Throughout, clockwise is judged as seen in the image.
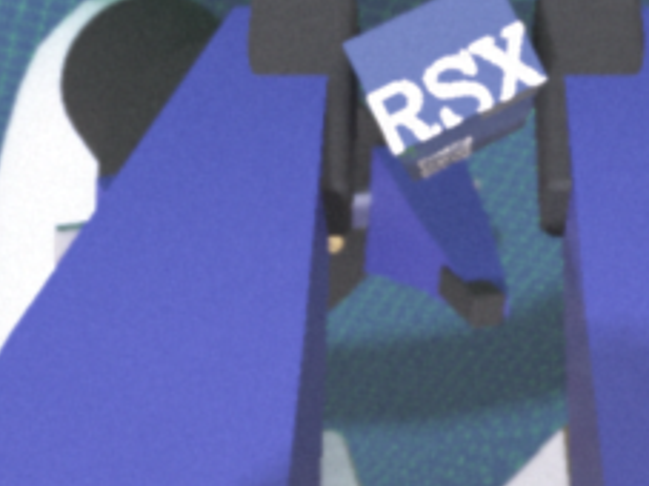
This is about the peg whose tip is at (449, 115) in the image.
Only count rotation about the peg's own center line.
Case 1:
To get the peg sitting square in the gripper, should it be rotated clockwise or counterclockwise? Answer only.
Clockwise

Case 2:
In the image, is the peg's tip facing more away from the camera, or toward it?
Away
